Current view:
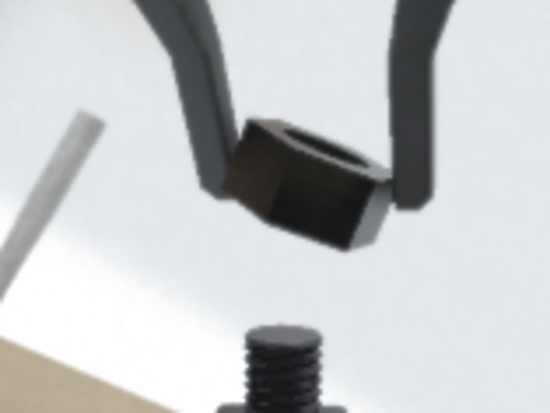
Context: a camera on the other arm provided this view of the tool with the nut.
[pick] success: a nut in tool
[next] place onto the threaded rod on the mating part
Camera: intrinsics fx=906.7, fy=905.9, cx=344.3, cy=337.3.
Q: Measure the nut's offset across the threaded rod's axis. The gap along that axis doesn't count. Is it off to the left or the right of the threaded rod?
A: right
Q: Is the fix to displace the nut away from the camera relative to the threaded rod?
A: Yes
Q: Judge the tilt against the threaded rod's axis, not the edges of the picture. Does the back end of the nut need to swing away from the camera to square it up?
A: Yes
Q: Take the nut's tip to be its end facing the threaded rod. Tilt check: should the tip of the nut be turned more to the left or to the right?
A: right
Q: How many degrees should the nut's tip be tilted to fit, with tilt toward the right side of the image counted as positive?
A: 20°
